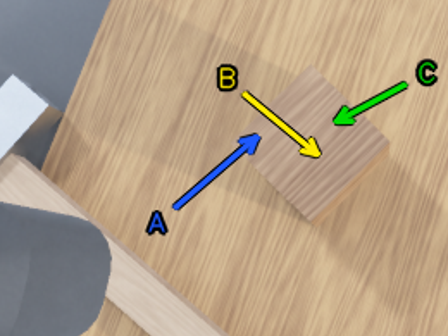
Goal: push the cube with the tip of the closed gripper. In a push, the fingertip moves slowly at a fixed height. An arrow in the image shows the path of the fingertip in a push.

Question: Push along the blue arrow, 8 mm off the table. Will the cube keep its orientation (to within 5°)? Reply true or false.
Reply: false
